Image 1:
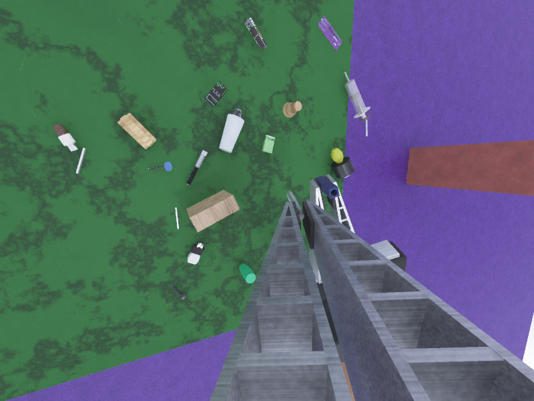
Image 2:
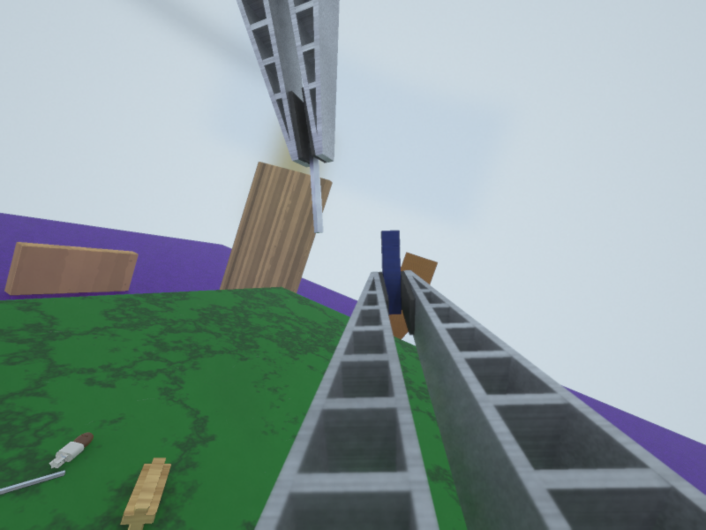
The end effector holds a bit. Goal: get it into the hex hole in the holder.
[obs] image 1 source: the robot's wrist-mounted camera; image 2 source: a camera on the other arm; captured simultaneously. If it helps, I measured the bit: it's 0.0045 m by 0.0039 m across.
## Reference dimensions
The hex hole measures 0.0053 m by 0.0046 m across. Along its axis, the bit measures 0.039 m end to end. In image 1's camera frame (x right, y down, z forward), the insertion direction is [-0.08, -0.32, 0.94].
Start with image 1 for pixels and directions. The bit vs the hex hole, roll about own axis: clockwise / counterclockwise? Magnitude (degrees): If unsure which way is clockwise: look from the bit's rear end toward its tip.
Hard to tell from this view: probably between 9 degrees clockwise and 31 degrees counterclockwise. A closer look or another angle would help.

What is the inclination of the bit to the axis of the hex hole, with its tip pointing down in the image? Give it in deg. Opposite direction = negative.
-1

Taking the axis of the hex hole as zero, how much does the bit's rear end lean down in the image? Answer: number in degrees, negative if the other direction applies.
+1
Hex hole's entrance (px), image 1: [334, 192]
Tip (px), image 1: [289, 193]
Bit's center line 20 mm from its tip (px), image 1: [294, 203]
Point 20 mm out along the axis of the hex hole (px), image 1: [345, 201]
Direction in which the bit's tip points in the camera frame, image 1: [-0.07, -0.34, 0.94]
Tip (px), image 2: [319, 232]
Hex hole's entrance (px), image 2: [390, 230]
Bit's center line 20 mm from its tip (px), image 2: [316, 188]
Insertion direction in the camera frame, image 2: [0.04, 0.99, 0.11]
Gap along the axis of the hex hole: 0 mm
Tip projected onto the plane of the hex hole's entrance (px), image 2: [319, 233]
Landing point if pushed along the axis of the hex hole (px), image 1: [289, 193]

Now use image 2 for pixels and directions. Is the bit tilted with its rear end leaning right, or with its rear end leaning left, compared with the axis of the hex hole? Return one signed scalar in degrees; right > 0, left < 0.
-1
